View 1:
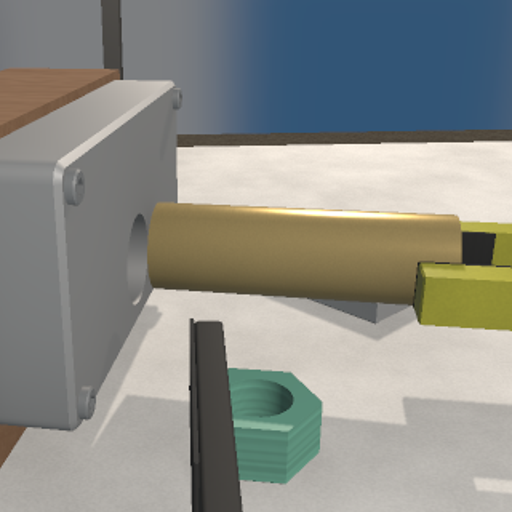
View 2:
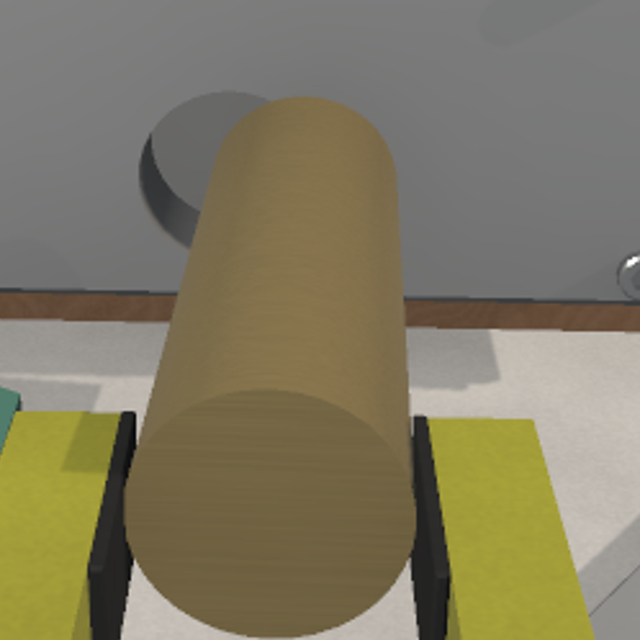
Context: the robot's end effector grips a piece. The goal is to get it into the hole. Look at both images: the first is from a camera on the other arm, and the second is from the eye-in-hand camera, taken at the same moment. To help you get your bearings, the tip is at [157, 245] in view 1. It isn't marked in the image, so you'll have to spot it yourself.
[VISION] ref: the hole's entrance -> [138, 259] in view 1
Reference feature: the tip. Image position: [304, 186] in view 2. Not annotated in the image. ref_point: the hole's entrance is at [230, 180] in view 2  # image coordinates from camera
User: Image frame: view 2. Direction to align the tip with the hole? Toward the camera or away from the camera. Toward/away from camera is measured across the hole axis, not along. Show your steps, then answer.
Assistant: View 2: tip at [304, 186], hole at [230, 180]
View 1: tip at [157, 245], hole at [138, 259]
Let g be the gap along the axis, d the offset away from view 2's camera, and s the offset to the right in view 2
s ≈ 9.8 mm
In view 2 it looks -0.8 mm out along the axis: 0.36 g + 0.93 d - 0.06 s = -0.8
In view 1 it looks 5.4 mm out along the axis: 0.98 g + 0.06 d + 0.21 s = 5.4
Solving: g = 3.5 mm, d = -1.6 mm
=> Away
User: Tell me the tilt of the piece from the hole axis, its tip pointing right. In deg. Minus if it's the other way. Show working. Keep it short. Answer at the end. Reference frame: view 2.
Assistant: Tip at [304, 186]
50 mm back along its center line: [286, 357]
If it were straight, that would be at [298, 360]
The difference has a component of 13.2 px left
At about 9.82 px/mm, that's 13.2 / 9.82 = 1.3 mm
Its tail end leans asin(1.3 / 50) = 1° that way, so its tip points right
=> +1
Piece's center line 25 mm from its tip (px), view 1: [245, 250]
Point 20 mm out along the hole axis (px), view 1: [210, 263]
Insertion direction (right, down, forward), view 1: [-0.98, -0.05, 0.17]
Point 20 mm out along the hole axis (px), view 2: [221, 237]
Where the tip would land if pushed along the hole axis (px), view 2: [304, 176]
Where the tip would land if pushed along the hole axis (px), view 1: [145, 244]
